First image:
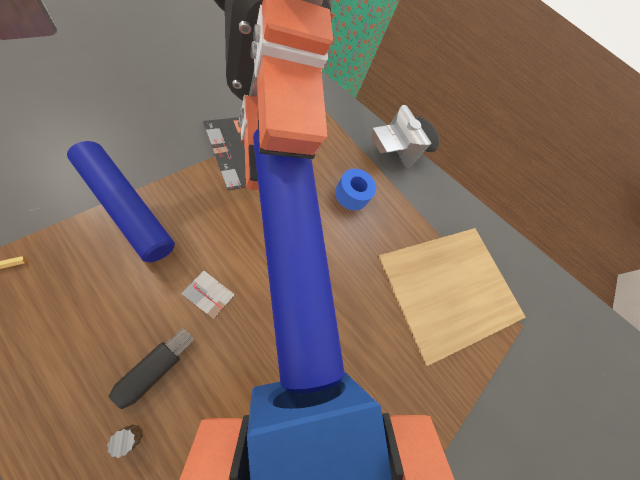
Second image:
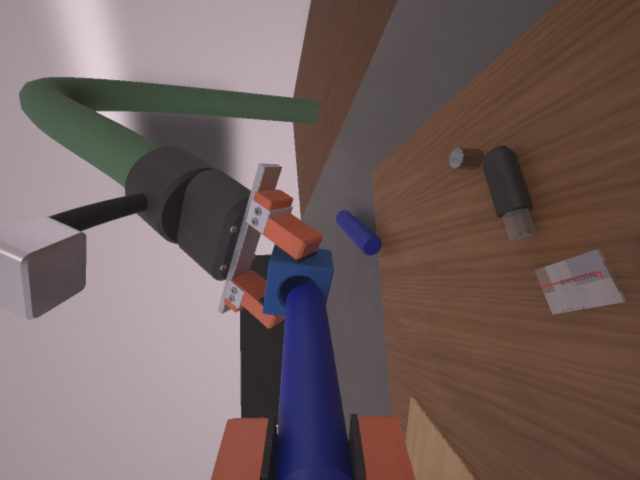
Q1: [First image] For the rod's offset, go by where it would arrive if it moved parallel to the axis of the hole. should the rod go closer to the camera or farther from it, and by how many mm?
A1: closer to the camera, 5.4 mm
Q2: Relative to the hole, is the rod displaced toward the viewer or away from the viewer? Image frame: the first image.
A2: Away from the viewer
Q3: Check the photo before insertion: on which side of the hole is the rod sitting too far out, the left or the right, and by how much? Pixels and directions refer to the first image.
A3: The right, 2.8 mm
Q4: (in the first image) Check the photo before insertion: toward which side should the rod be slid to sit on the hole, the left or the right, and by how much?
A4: The left, 2.8 mm
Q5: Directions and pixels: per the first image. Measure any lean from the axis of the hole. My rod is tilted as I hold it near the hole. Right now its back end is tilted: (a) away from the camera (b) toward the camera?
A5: a
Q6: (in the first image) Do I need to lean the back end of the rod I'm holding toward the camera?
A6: Yes.
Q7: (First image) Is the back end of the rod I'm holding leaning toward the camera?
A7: No.
